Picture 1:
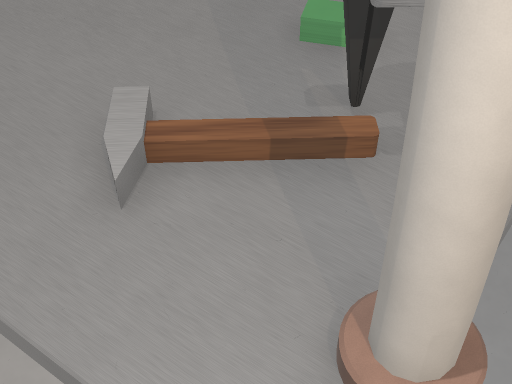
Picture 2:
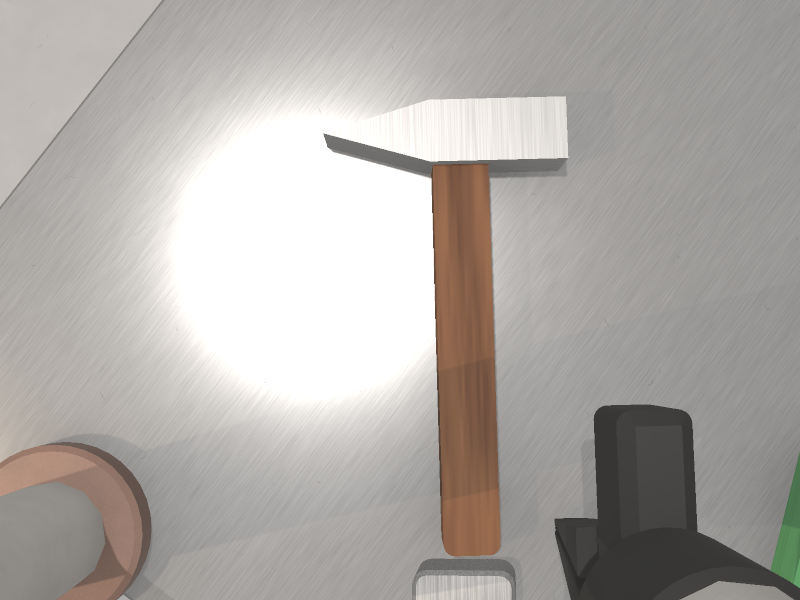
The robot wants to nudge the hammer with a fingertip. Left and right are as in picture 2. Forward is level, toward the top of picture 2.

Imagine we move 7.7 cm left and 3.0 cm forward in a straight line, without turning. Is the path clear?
No
